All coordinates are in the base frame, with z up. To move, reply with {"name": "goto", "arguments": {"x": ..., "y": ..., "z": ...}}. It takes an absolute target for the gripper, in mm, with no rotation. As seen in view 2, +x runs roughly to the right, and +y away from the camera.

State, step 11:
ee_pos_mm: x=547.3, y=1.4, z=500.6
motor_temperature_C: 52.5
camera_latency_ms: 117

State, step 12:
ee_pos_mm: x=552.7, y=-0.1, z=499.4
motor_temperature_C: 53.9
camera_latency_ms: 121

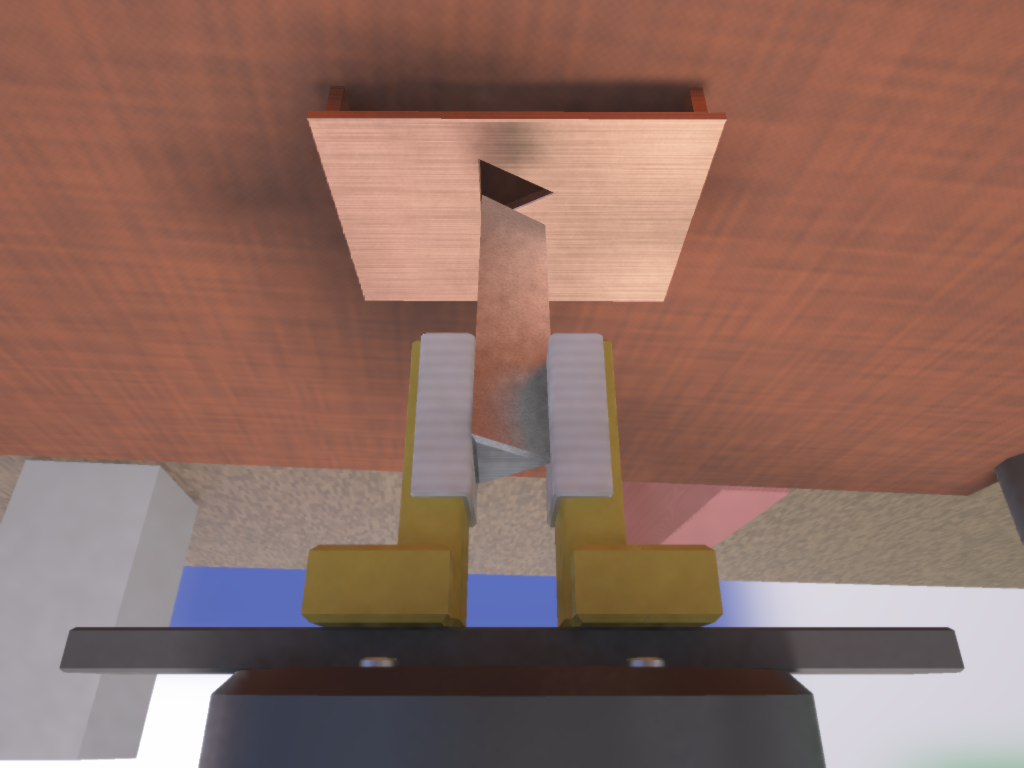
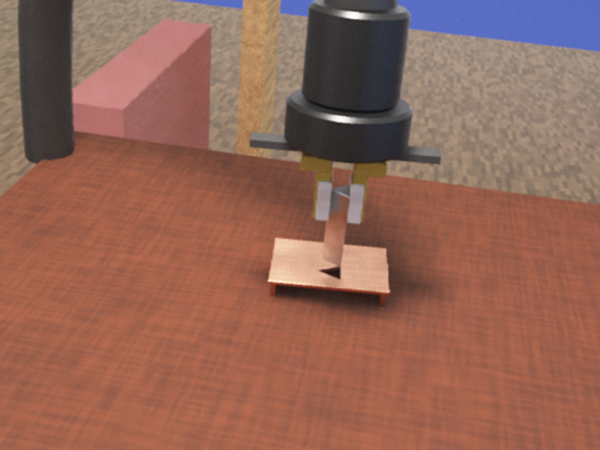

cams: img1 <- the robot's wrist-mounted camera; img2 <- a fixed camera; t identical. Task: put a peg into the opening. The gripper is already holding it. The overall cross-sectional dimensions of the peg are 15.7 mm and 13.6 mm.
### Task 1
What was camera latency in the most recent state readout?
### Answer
121 ms
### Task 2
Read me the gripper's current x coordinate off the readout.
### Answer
552.7
